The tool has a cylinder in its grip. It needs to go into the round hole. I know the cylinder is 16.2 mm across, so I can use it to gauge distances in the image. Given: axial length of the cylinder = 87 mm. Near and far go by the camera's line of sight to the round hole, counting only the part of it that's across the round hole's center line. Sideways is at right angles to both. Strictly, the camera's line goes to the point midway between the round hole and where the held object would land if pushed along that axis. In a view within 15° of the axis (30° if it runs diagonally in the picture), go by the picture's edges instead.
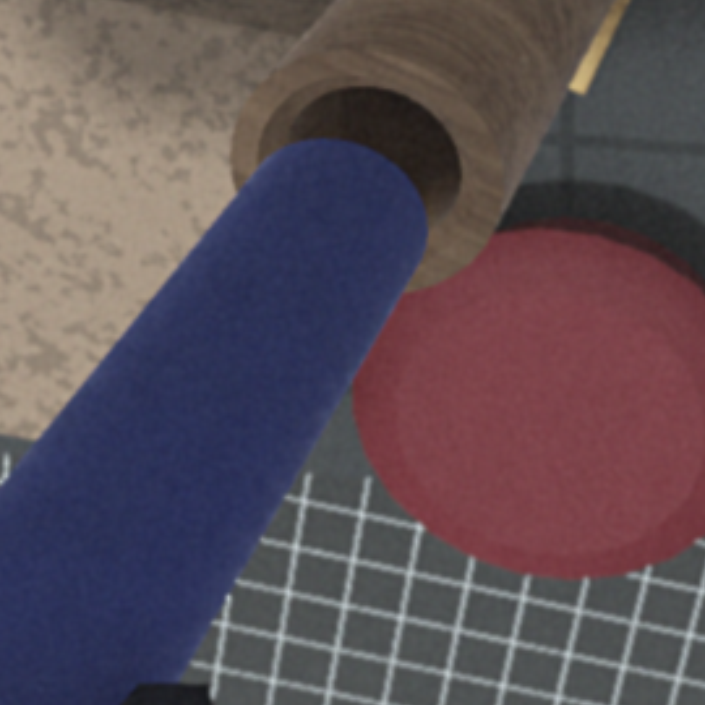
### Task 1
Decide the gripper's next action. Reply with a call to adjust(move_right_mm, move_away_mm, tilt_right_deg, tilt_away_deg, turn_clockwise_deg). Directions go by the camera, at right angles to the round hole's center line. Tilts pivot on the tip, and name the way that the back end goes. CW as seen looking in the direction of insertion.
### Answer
adjust(-0.1, -0.1, 0, 0, 0)
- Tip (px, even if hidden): (342, 211)
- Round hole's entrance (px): (367, 175)
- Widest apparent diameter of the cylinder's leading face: 141 px
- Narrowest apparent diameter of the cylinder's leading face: 117 px
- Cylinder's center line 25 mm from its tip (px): (240, 360)
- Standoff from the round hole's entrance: 0.7 cm
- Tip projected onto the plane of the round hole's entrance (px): (367, 176)
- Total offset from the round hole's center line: 0.0 cm
